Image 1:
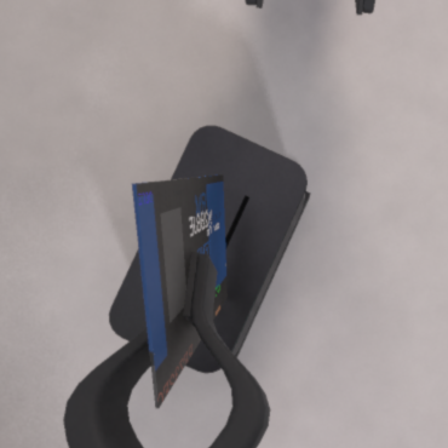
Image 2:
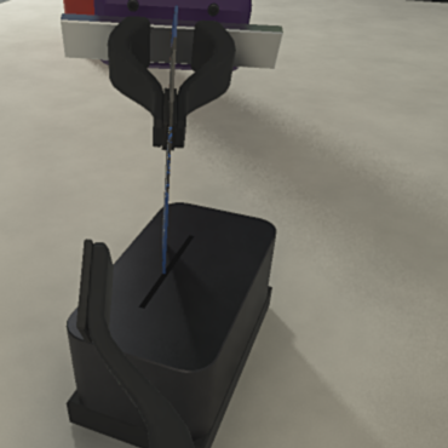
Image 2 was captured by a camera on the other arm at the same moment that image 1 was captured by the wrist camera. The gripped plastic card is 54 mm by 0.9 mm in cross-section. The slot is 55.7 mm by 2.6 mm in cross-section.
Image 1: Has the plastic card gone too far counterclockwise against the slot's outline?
Yes
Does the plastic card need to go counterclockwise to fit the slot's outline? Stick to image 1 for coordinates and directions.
No
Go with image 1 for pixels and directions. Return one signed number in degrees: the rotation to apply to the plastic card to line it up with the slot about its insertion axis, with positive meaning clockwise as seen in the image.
23
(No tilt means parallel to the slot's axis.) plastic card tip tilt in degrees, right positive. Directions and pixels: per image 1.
3
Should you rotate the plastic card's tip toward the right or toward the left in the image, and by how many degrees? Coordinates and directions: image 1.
Toward the left, 3°
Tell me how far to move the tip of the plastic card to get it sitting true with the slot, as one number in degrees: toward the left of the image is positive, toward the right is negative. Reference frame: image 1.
3°
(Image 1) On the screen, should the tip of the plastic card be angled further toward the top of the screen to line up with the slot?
No
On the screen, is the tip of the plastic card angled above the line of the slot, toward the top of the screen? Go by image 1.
Yes
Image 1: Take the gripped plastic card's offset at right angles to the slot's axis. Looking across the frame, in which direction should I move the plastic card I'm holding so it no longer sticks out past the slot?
To the left.
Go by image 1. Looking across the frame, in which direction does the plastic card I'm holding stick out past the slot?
To the right.
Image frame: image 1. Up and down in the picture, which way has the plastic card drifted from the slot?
Up
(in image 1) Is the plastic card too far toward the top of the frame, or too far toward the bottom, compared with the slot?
Too far toward the top
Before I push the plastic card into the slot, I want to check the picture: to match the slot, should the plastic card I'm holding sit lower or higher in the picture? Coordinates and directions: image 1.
lower
